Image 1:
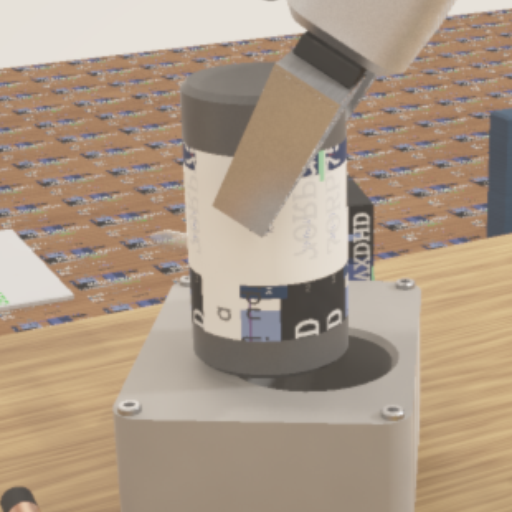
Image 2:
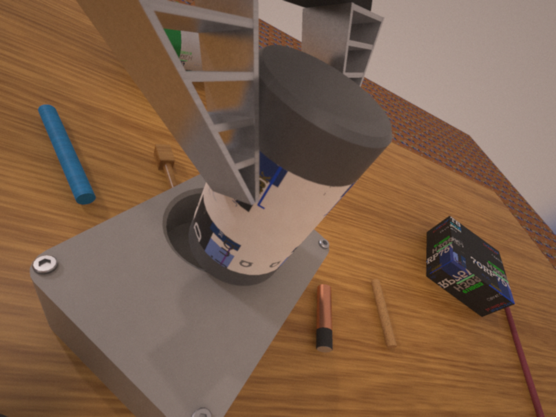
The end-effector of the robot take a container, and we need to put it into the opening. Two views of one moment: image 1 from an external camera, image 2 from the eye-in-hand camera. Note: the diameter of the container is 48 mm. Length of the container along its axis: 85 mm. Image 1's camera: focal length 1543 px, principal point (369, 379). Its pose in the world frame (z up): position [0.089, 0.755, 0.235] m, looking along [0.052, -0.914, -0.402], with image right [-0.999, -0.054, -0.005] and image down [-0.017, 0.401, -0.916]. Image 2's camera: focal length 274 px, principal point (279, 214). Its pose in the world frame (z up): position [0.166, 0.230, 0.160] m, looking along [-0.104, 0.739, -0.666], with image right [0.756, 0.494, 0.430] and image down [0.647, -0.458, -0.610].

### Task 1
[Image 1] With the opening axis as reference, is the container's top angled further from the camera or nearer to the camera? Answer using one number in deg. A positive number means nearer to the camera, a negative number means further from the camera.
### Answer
0

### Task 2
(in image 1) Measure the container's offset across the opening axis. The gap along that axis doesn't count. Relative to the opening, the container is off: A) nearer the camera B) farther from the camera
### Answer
B

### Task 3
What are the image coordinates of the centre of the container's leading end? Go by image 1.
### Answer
(271, 350)

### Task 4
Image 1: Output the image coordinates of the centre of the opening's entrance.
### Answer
(312, 356)

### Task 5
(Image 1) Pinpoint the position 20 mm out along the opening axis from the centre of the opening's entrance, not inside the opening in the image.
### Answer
(311, 296)

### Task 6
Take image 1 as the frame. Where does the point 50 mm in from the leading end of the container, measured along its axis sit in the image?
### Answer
(266, 195)

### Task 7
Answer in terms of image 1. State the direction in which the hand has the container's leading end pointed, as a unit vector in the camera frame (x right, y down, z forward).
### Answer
[0.00, 0.92, 0.40]

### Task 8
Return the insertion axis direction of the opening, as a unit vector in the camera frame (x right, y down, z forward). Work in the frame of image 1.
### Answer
[0.00, 0.92, 0.40]

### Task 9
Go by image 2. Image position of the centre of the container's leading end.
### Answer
(236, 242)

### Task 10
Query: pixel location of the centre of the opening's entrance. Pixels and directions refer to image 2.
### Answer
(218, 226)

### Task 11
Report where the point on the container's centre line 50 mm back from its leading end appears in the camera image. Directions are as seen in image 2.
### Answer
(279, 172)

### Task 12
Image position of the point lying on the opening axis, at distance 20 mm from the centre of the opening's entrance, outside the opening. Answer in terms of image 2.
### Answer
(230, 201)

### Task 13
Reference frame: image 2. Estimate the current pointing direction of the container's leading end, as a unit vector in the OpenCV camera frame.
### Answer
[-0.43, 0.61, 0.67]

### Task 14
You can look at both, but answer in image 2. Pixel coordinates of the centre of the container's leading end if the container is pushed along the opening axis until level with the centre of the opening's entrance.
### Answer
(236, 244)

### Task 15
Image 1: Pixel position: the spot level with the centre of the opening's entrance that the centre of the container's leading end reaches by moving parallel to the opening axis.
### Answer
(271, 354)

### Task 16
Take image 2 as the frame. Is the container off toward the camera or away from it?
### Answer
toward
